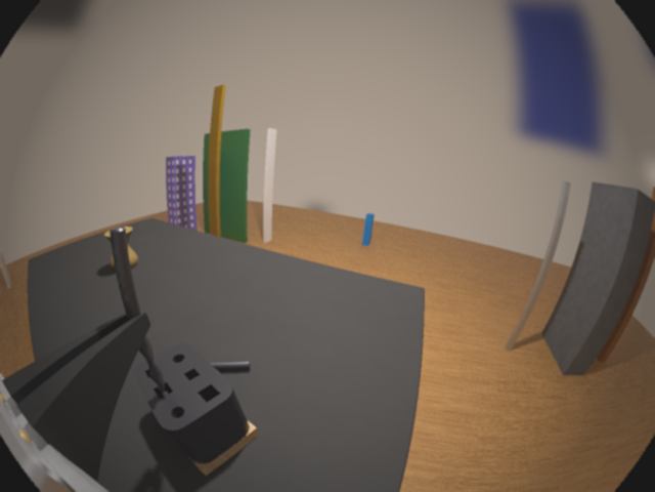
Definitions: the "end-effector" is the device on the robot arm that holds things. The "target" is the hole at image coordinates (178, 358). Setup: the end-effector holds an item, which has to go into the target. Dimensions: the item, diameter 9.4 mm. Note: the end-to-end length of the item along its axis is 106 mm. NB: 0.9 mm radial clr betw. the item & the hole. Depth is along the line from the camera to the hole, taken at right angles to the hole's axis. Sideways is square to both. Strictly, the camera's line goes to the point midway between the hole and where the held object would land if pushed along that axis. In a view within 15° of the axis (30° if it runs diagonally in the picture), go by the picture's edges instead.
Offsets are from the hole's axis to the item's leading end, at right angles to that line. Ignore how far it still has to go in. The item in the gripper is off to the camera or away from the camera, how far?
To the camera, 31.1 mm.

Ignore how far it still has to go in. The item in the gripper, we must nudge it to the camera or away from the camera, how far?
Away from the camera, 31.1 mm.
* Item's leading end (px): [161, 387]
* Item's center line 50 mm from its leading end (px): [137, 326]
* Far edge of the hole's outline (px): [176, 354]
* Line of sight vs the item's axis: 47.1 deg
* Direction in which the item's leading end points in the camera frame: [-0.06, 0.97, 0.24]
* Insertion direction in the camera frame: [0.02, 0.96, 0.27]
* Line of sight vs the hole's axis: 53.6 deg
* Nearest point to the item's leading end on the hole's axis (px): [175, 352]
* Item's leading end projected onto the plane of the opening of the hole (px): [165, 393]
